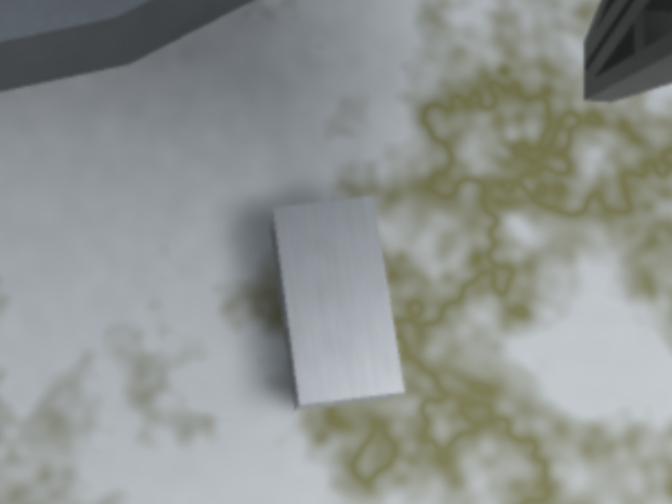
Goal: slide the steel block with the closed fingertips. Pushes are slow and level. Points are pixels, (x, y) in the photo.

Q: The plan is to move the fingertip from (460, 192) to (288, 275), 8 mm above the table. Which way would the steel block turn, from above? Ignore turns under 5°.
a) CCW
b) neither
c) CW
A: a
